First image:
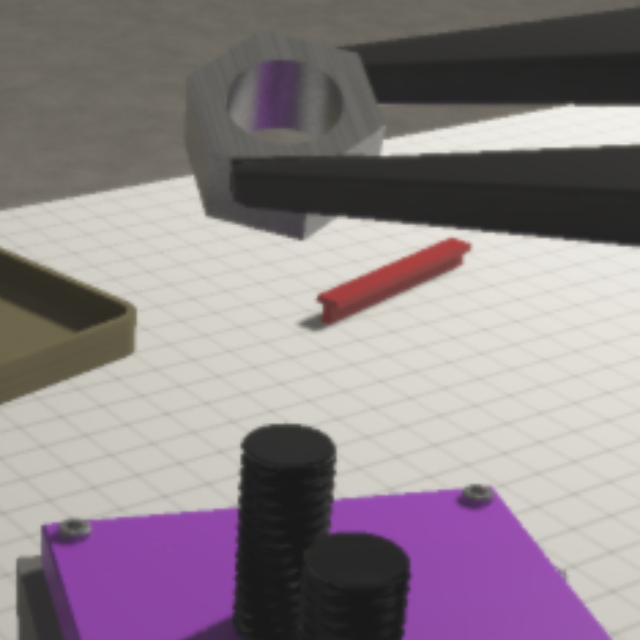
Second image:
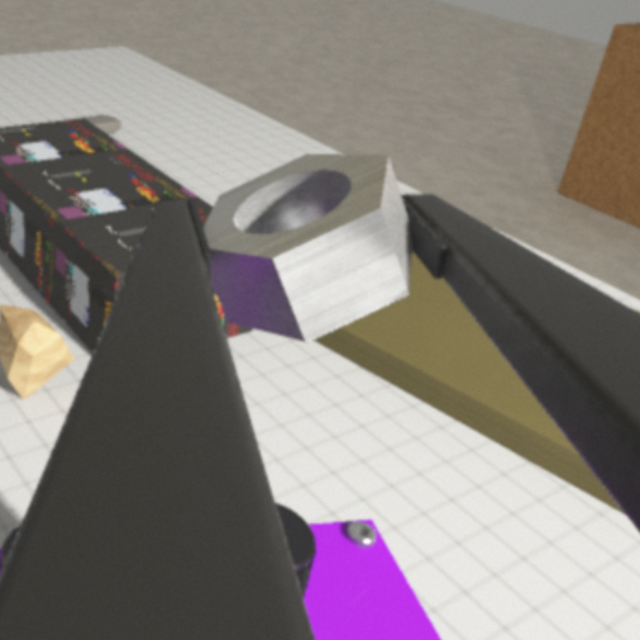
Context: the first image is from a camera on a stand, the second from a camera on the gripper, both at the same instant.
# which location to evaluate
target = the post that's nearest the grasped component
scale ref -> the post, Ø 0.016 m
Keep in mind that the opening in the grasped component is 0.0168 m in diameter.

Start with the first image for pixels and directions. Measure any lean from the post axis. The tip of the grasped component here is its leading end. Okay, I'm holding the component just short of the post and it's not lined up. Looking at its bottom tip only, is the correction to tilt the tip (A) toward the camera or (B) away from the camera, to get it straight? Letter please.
A

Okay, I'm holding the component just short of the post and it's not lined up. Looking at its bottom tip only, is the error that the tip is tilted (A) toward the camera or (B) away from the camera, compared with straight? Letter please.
B

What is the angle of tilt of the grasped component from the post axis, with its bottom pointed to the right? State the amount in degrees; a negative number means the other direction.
-1

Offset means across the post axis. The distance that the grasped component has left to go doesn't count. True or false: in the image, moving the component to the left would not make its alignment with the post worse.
False

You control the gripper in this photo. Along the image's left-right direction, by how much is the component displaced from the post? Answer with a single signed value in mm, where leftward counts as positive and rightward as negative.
+4.4 mm

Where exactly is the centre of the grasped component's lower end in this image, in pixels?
(278, 168)

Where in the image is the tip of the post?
(289, 443)

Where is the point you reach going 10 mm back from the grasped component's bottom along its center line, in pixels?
(283, 119)

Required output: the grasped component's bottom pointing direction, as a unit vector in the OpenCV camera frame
[-0.02, 0.52, 0.85]

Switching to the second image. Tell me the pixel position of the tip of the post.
(269, 532)

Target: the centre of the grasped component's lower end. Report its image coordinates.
(321, 280)

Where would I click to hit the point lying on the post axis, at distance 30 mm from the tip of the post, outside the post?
(301, 384)

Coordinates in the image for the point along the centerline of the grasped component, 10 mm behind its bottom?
(299, 222)

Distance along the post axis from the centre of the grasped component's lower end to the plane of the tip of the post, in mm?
45.4 mm

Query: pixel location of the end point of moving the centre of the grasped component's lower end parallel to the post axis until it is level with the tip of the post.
(271, 513)

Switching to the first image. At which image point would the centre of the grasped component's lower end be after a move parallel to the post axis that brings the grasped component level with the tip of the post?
(262, 440)

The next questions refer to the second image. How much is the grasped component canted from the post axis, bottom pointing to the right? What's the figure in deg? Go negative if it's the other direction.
27

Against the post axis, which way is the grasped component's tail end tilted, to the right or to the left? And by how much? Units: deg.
27 degrees left
